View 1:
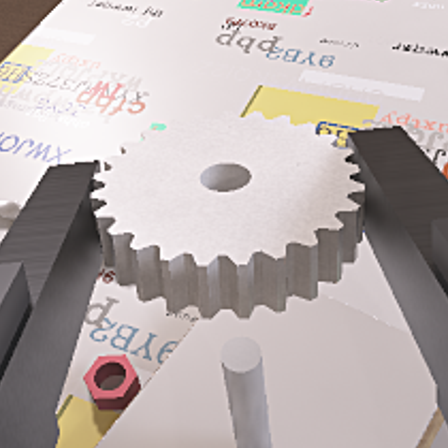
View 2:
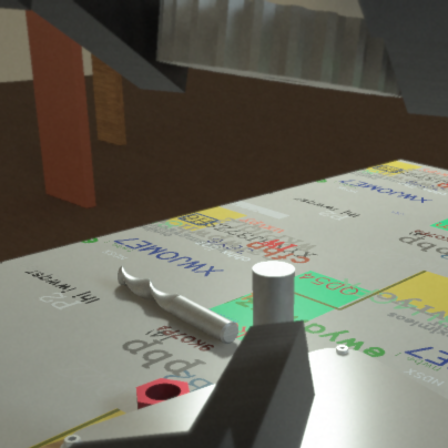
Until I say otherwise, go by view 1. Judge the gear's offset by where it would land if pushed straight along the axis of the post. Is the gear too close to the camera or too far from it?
Too far
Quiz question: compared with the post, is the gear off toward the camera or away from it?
Away from it
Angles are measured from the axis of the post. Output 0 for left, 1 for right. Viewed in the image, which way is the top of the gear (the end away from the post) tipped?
1
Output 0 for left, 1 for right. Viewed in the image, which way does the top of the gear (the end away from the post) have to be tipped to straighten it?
0
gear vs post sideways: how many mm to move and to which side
1.3 mm, left
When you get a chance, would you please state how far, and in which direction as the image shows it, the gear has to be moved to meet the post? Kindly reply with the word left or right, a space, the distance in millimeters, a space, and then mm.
left 1.3 mm
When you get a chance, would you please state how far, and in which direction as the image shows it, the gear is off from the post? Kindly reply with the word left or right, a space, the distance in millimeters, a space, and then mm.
right 1.3 mm
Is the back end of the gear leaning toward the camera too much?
No
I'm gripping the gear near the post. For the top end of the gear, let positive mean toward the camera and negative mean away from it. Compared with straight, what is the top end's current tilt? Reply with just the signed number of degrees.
-10
